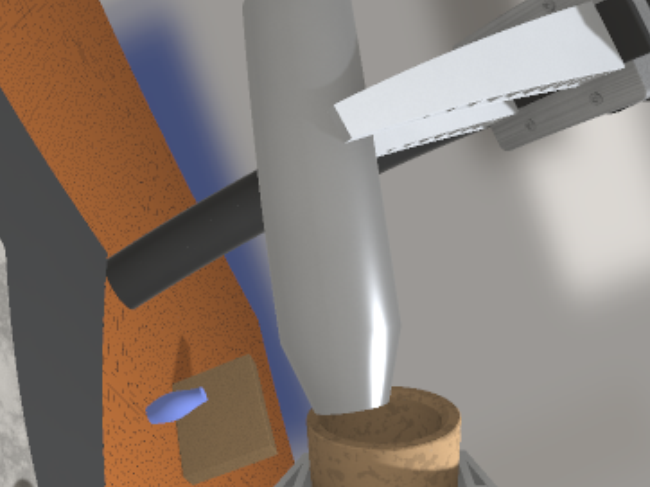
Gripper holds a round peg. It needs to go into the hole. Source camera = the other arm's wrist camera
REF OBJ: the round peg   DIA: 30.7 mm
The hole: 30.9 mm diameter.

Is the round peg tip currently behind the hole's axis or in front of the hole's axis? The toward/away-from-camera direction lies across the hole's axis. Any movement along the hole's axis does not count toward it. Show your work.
Tip at (351, 406), hole at (383, 413)
Gap along the axis ≈ 3.9 mm
Pushed straight in, it lands at (352, 420)
Its miss has a component of 6.6 px toward the viewer
Scale that way ≈ 1.6 px/mm
Offset = 6.6 / 1.6 = 4.1 mm
=> In front
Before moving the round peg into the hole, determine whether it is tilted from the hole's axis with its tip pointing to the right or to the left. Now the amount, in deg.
7 degrees right
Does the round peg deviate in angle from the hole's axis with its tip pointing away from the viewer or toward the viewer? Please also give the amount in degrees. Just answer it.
15 degrees toward
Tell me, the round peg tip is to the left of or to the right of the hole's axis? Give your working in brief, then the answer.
Tip at (351, 406), hole at (383, 413)
Gap along the axis ≈ 3.9 mm
Pushed straight in, it lands at (352, 420)
Its miss has a component of 31.5 px to the left
Scale that way ≈ 3.85 px/mm
Offset = 31.5 / 3.85 = 8.2 mm
=> Left
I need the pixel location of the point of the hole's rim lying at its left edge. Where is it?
(325, 414)
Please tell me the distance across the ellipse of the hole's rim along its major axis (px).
117
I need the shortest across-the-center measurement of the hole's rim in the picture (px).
48
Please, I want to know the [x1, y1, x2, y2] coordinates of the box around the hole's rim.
[325, 391, 441, 440]
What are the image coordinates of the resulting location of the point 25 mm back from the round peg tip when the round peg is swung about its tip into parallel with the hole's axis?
(348, 310)
